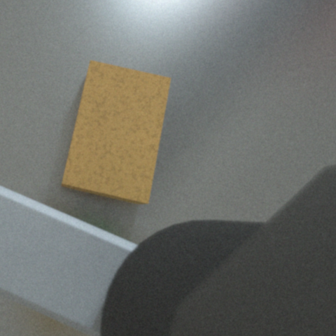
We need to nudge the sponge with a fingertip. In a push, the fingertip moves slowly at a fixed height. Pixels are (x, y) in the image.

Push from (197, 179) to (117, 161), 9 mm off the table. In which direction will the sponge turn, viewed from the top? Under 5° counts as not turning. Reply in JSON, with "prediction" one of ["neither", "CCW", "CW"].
{"prediction": "CW"}
